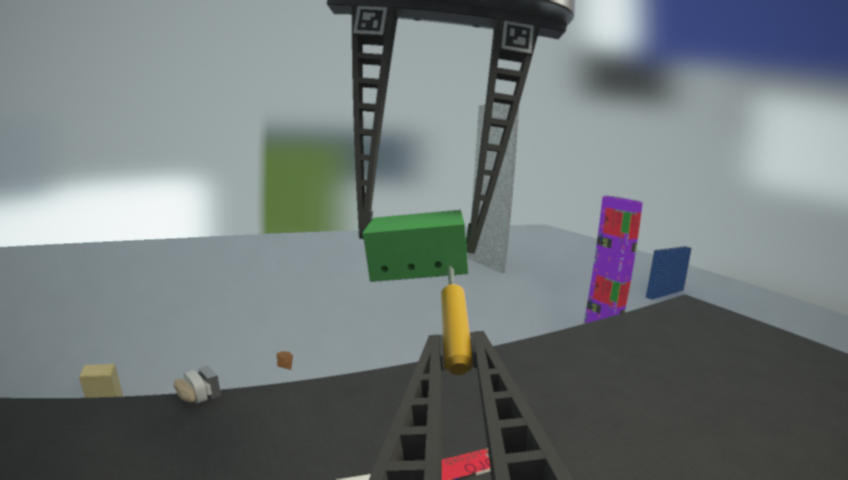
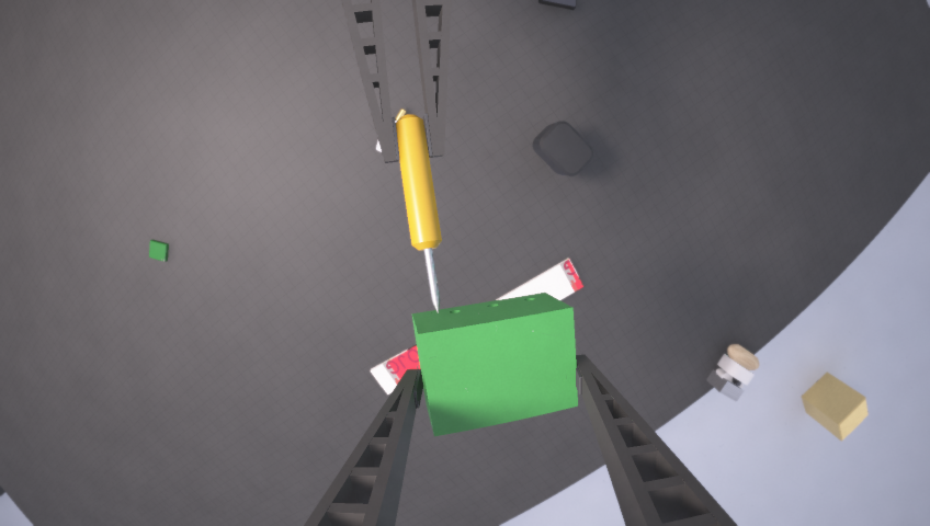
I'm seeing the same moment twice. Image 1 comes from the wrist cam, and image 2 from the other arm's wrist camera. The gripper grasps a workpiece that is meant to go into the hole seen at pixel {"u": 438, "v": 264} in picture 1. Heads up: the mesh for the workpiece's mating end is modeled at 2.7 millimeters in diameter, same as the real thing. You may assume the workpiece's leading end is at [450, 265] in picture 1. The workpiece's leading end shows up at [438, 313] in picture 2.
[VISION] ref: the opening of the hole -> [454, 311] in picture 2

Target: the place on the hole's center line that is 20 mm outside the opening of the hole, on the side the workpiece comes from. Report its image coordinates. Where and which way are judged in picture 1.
[438, 279]

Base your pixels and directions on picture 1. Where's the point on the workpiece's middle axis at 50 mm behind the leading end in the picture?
[456, 336]

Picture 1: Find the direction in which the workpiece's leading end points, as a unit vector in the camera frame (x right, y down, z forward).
[0.01, -0.47, 0.88]

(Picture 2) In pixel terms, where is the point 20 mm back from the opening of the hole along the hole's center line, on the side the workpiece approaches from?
[447, 250]

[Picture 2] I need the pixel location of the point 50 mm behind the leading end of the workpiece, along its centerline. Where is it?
[415, 164]

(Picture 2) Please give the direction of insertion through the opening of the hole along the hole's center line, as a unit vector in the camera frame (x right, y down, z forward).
[0.12, 0.98, 0.16]

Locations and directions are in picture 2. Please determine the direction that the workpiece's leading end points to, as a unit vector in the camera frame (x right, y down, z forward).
[0.16, 0.99, -0.06]

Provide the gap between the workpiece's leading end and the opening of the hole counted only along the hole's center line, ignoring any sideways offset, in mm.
0.2 mm

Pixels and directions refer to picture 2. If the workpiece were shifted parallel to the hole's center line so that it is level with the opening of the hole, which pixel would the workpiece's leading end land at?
[438, 313]

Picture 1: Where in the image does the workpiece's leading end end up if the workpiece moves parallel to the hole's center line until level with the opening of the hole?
[450, 265]

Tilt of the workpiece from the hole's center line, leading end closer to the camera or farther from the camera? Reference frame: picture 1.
closer

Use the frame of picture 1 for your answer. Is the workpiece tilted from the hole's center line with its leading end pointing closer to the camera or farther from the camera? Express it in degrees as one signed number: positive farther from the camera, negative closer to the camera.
-12.3

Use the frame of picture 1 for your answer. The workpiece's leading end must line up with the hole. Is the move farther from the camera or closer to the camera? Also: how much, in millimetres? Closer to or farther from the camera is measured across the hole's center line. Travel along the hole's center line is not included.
closer, 0.7 mm

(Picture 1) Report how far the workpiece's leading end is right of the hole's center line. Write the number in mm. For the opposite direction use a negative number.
5.4

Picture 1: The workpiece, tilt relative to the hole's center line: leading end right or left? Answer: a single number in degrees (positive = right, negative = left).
-0.9
